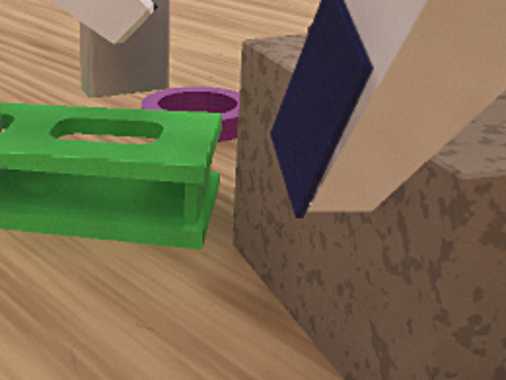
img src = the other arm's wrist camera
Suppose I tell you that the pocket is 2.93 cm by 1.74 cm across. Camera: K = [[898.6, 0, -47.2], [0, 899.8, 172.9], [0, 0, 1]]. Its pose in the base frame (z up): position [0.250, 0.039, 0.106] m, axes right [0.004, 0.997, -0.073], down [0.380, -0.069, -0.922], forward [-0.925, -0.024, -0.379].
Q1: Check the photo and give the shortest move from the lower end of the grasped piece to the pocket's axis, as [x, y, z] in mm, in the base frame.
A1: [-2.0, -4.6, 0.0]

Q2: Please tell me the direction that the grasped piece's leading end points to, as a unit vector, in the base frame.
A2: [0.00, 0.00, -1.00]

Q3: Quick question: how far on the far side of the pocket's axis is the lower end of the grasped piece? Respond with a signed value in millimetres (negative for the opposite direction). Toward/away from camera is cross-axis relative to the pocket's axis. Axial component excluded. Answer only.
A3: -1.2

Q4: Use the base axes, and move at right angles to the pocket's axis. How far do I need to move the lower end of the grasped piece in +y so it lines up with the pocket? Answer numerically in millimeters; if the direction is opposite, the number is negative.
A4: -4.6

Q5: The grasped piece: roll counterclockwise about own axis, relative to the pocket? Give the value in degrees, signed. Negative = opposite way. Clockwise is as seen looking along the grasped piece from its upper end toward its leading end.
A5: 30

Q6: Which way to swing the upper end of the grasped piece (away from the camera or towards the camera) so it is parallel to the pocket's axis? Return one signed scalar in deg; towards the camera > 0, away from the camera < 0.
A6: 0

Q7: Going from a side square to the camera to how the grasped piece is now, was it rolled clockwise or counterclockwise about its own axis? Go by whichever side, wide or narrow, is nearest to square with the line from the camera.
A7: counterclockwise
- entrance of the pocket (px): (106, 130)
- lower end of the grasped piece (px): (124, 88)
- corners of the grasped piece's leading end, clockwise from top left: (79, 87), (157, 78), (171, 88), (89, 98)
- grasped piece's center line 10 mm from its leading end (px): (124, 51)
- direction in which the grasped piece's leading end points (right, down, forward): [0.07, 0.92, 0.38]
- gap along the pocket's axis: 12.0 mm
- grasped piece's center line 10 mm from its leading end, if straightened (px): (124, 51)
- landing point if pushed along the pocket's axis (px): (124, 131)
